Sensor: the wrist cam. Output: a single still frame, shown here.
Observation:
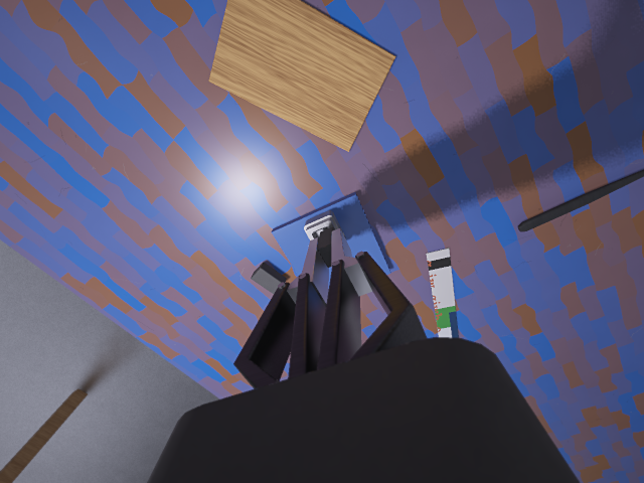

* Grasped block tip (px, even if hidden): (330, 238)
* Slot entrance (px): (325, 240)
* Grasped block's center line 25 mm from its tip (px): (330, 253)
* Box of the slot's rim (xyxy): [313, 227, 337, 251]
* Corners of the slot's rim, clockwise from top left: (313, 233), (327, 227), (337, 246), (323, 251)
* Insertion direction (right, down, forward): [0.03, -0.44, 0.90]
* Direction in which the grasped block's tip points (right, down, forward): [0.03, -0.44, 0.90]
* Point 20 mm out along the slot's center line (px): (324, 251)
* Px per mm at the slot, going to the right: 1.2
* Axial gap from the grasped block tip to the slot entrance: 0.2 mm
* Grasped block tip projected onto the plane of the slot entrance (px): (330, 238)
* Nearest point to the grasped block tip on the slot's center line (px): (325, 240)
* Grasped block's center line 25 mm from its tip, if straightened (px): (330, 253)
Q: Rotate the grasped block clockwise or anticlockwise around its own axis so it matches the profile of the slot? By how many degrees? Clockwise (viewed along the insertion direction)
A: 0.0°
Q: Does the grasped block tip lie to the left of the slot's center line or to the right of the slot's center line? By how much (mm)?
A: Right, 4.3 mm
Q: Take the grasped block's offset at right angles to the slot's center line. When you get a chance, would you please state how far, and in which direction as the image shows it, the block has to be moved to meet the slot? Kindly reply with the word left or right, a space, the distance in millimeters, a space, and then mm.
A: left 4.3 mm
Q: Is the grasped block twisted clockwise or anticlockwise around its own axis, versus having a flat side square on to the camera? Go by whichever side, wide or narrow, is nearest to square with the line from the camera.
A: Anticlockwise
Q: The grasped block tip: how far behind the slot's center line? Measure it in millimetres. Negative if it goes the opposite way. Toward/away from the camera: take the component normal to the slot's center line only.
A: -2.0
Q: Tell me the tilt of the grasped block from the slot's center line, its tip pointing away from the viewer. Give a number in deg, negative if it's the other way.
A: 0.0
